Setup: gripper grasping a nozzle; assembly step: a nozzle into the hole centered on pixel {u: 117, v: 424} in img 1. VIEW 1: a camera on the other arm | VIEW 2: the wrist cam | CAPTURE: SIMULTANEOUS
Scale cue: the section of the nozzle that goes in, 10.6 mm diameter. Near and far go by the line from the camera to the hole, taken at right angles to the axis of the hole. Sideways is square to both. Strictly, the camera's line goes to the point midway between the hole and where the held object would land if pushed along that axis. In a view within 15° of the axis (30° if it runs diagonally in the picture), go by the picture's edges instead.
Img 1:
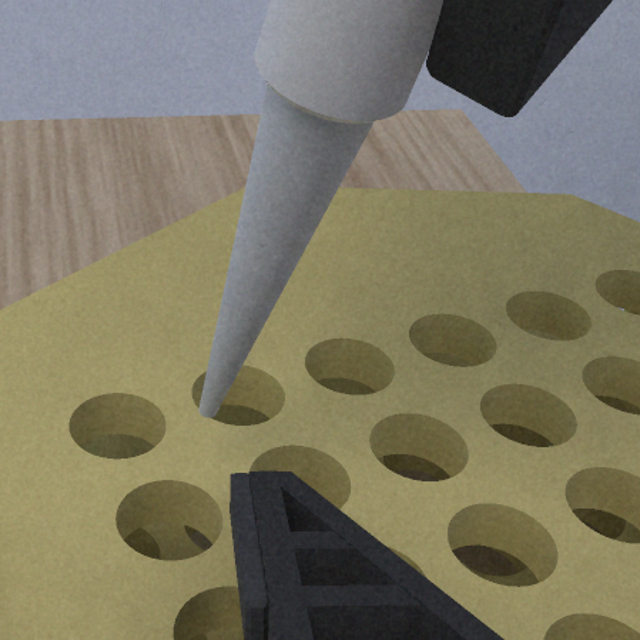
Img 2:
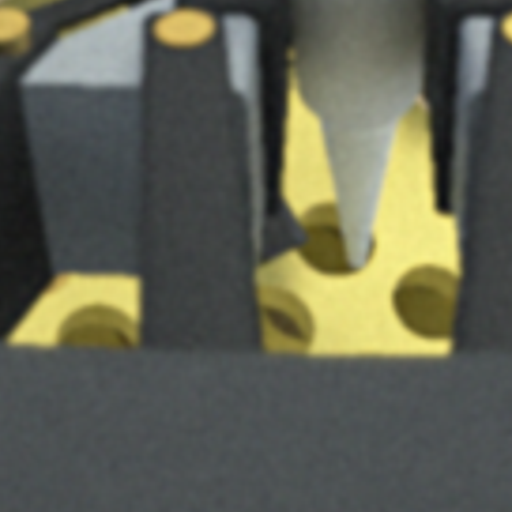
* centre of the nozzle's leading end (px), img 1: (207, 411)
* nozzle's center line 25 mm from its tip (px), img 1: (265, 254)
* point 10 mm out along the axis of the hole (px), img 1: (118, 364)
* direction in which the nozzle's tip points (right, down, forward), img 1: [-0.21, 0.71, 0.67]
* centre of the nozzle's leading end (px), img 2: (357, 261)
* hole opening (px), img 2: (433, 302)
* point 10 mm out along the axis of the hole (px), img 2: (452, 274)
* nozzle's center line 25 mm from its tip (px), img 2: (357, 173)
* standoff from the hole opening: 10.3 mm
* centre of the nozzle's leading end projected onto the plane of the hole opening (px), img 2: (341, 291)
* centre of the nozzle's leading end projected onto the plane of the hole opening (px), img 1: (202, 474)
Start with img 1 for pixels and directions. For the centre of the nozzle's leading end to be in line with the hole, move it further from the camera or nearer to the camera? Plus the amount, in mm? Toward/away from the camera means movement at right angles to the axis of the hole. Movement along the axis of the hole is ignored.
8.4 mm further
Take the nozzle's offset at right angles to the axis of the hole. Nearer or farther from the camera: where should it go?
farther
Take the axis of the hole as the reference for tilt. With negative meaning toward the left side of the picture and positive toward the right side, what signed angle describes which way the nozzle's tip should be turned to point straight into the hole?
+10°
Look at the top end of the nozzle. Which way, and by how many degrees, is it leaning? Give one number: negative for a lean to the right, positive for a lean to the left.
-10°
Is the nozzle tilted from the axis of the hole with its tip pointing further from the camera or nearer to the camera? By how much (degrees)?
8° further
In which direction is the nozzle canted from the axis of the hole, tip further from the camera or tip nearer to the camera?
further
